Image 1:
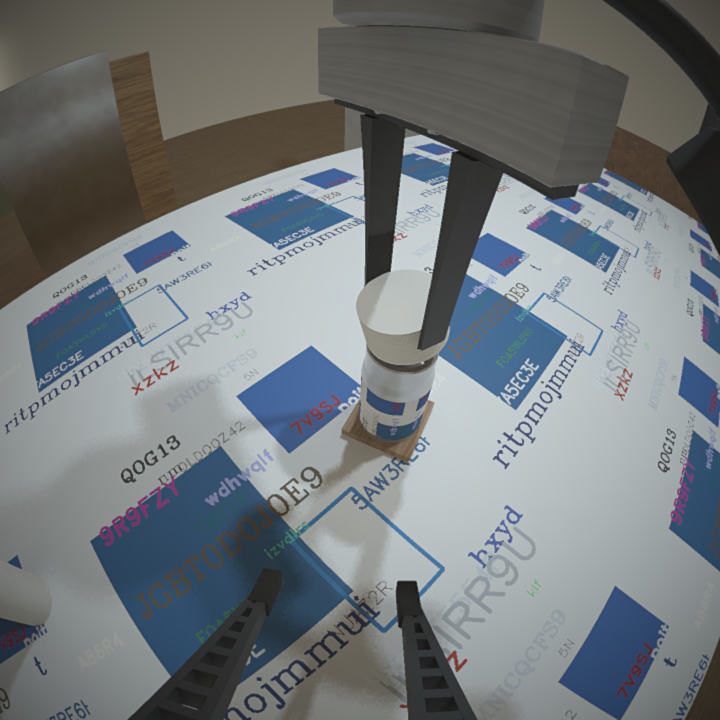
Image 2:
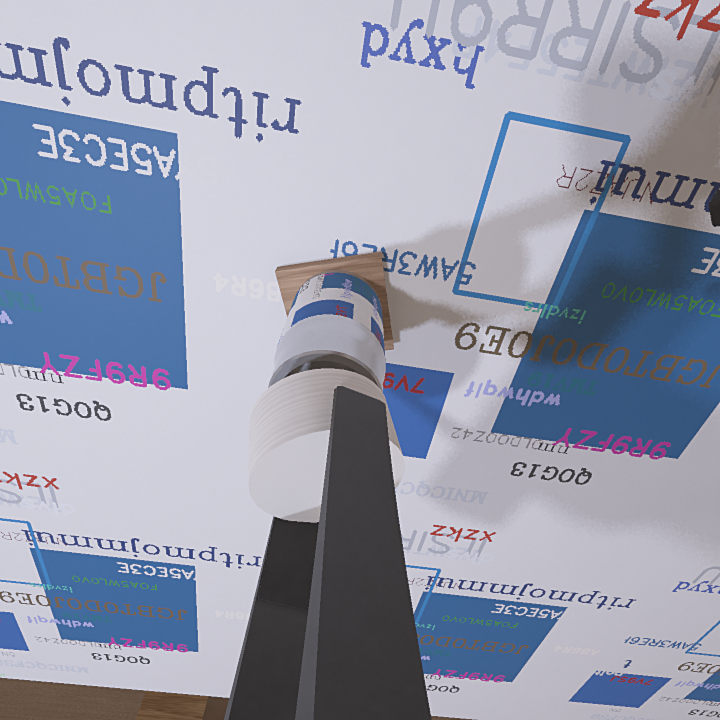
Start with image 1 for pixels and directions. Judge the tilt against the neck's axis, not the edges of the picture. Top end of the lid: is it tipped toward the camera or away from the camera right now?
toward
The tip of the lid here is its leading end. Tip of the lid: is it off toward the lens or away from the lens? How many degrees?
Away from the lens, 7°
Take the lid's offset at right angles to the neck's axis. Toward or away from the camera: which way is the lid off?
Away from the camera
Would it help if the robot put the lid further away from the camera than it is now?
No
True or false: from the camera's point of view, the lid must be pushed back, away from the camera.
False
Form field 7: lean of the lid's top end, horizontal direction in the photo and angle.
Left, 13°
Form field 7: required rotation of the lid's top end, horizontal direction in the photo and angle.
Right, 13°
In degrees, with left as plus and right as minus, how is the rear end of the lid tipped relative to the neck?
+13°
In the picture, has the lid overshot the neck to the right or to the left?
It has overshot to the right.
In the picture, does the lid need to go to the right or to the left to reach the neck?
It needs to go to the left.
